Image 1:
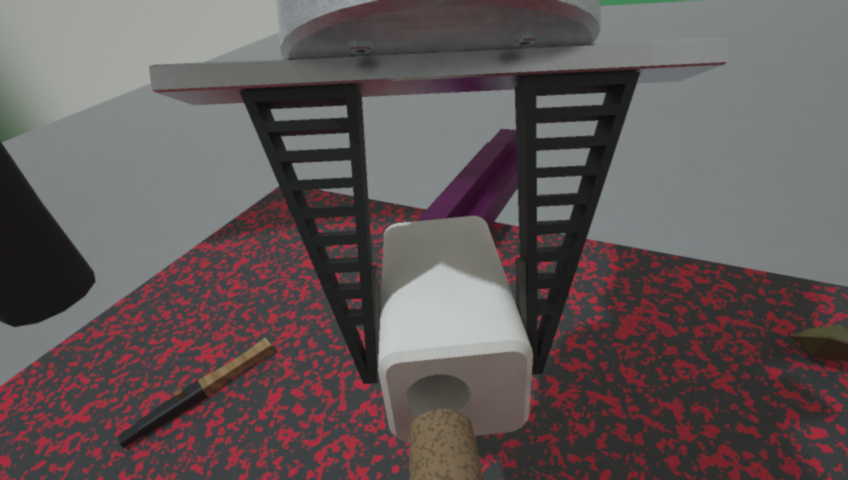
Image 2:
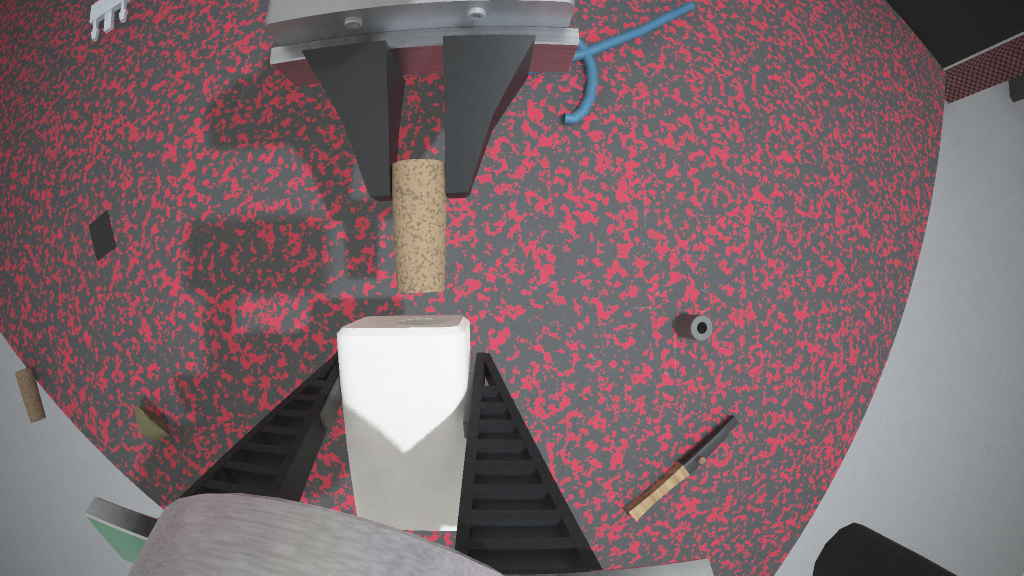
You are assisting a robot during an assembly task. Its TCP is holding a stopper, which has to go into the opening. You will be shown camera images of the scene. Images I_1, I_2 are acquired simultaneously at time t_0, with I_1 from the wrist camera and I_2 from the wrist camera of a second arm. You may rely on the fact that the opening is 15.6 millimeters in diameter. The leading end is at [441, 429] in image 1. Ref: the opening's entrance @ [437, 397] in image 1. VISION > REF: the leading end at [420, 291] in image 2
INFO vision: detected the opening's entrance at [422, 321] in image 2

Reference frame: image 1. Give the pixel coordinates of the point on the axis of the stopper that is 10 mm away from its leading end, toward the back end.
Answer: [445, 473]
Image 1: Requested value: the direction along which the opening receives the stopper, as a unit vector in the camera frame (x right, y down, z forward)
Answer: [-0.06, -0.52, 0.85]
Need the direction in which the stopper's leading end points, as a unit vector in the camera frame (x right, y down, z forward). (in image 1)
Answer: [-0.05, -0.52, 0.85]
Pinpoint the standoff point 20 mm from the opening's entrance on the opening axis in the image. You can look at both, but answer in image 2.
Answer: [420, 251]
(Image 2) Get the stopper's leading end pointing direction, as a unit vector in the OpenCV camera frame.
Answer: [0.02, 1.00, 0.06]
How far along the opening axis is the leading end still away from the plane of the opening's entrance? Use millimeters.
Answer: 8.7 mm
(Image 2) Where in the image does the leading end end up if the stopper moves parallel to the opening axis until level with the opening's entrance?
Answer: [422, 321]
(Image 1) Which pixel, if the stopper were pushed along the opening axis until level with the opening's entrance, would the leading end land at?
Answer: [437, 396]
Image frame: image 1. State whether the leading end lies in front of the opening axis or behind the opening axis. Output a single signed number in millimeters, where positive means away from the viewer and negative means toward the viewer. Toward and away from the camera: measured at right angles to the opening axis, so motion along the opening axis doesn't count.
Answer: -0.1
